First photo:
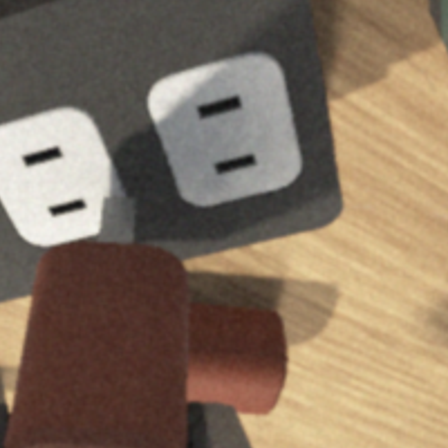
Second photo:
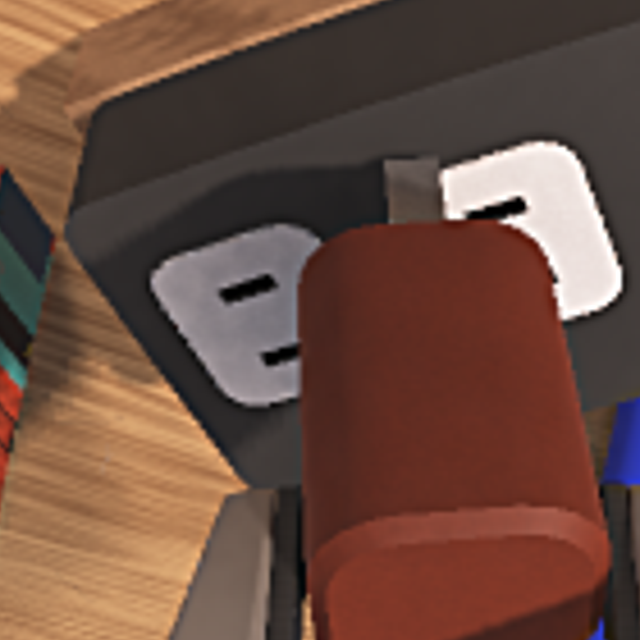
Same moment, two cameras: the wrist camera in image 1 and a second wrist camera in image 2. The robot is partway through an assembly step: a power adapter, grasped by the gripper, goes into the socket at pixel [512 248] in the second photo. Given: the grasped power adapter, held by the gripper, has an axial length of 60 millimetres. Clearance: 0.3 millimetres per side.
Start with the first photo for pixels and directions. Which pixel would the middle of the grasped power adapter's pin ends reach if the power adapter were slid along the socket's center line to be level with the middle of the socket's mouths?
[119, 219]

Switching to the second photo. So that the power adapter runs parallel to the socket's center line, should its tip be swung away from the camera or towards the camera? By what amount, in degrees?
towards, 1°

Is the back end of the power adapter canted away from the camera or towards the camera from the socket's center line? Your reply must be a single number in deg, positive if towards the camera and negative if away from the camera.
+1

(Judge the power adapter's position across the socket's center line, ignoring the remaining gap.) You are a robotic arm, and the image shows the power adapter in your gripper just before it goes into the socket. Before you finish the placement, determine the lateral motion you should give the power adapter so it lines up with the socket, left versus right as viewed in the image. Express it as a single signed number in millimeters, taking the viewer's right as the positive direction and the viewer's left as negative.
+12 mm

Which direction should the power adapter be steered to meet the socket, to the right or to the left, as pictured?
It should be steered to the right.

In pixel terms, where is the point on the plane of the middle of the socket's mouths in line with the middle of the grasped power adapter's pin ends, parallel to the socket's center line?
[412, 198]

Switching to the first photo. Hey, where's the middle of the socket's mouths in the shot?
[55, 182]

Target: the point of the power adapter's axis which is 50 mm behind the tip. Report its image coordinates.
[98, 434]

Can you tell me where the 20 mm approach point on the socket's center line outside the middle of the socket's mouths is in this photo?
[47, 254]

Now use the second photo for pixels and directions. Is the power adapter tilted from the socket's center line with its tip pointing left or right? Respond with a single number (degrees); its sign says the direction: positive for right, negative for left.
-3

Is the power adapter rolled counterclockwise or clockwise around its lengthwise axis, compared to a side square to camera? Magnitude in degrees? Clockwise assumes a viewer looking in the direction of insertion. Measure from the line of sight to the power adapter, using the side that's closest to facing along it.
clockwise, 4°

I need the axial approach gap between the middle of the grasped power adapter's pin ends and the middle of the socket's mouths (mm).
1 mm

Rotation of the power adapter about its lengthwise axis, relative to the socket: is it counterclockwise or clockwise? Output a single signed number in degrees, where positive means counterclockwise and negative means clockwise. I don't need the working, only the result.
-19

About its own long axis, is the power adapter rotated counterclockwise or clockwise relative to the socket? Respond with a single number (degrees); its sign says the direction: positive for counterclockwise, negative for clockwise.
-19

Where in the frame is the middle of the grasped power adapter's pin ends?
[412, 204]

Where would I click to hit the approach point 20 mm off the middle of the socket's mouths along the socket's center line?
[525, 363]

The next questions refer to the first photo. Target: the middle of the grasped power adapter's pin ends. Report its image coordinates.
[119, 224]

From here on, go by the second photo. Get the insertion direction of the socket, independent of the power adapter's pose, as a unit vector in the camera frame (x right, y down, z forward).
[-0.06, -0.74, 0.67]

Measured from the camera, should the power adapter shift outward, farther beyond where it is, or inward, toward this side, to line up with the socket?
Outward

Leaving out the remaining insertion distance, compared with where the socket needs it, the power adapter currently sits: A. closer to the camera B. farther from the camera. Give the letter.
A

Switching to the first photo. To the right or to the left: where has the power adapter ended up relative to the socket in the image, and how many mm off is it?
To the right, 13 mm

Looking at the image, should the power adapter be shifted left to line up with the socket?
Yes
